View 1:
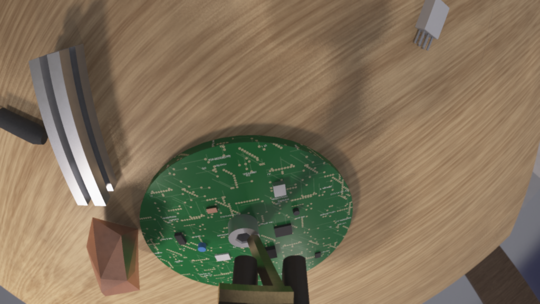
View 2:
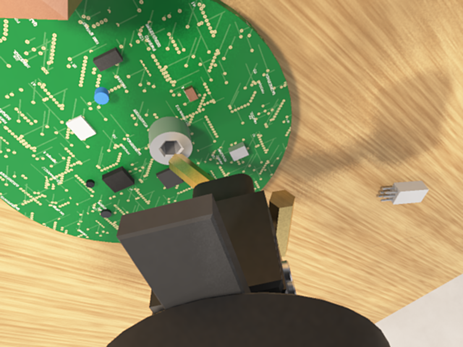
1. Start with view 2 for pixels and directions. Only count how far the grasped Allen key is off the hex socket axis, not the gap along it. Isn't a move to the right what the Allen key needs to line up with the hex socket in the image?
No
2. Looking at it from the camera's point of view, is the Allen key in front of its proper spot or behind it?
behind
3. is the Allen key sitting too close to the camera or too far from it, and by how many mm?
too far from the camera, 5.3 mm
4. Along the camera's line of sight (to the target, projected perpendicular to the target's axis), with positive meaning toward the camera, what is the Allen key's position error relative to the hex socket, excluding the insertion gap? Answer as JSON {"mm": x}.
{"mm": -5.3}
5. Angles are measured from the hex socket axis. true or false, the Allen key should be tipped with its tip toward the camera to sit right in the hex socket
true
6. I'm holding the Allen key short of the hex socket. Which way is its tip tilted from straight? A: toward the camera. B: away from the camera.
B
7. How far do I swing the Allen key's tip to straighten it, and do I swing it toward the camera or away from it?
3°, toward the camera
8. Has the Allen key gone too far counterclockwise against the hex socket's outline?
No
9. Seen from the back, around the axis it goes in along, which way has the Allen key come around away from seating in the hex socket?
Clockwise
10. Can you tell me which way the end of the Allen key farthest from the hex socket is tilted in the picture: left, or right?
Right
